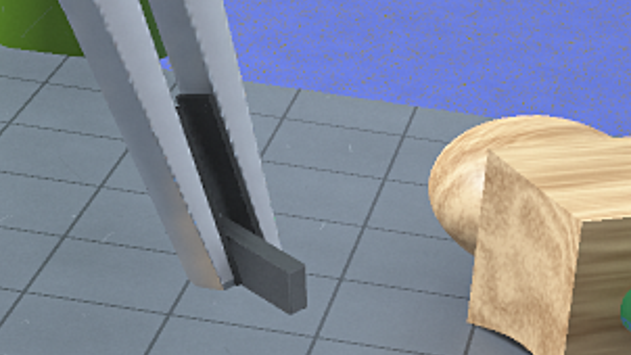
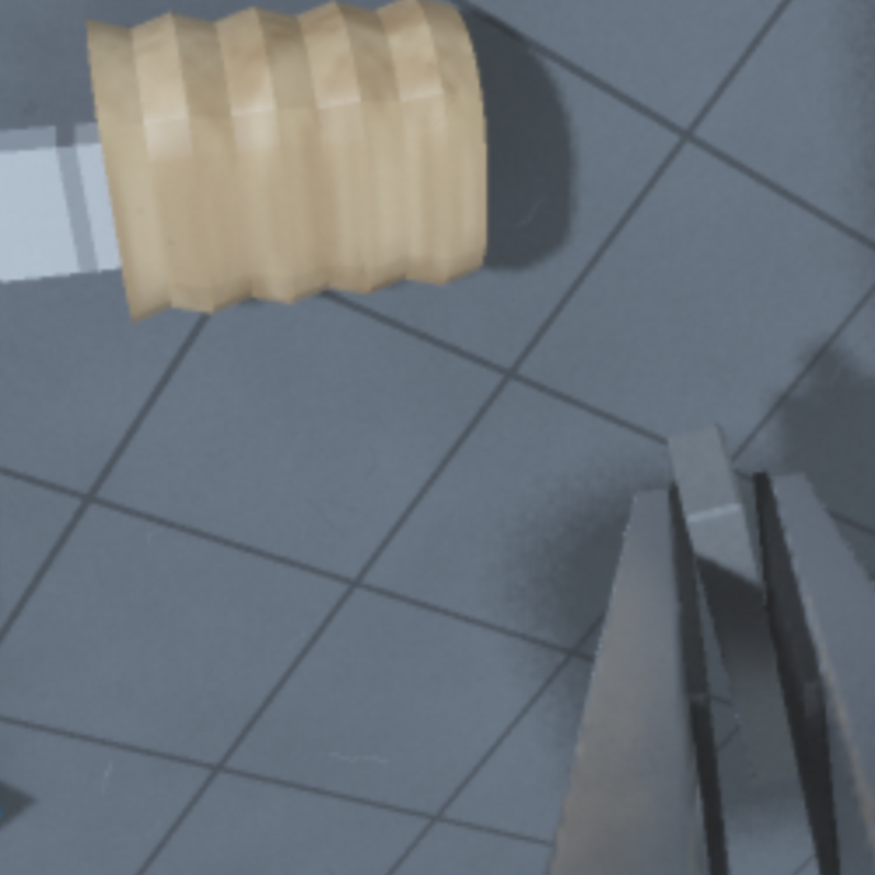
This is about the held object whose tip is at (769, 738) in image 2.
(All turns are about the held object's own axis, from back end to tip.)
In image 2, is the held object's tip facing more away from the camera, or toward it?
away

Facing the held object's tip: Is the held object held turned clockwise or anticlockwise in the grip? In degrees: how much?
clockwise, 4.5°
